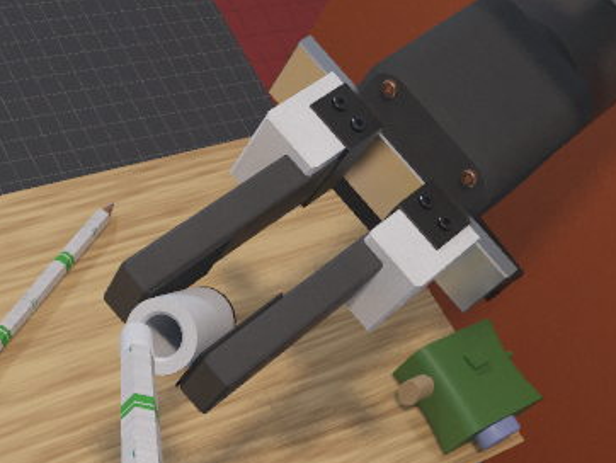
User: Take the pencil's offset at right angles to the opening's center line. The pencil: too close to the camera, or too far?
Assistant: Too far

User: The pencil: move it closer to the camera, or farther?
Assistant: Closer

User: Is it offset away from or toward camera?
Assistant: Away

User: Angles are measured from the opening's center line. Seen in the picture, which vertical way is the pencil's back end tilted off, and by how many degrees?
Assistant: Down, 20°

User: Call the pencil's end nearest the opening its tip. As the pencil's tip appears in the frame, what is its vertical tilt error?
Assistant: Tip tilted up

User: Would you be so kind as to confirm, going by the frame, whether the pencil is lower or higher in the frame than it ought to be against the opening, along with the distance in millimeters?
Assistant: Higher, 1.9 mm

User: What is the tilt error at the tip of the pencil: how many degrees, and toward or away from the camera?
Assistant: 18° away from the camera
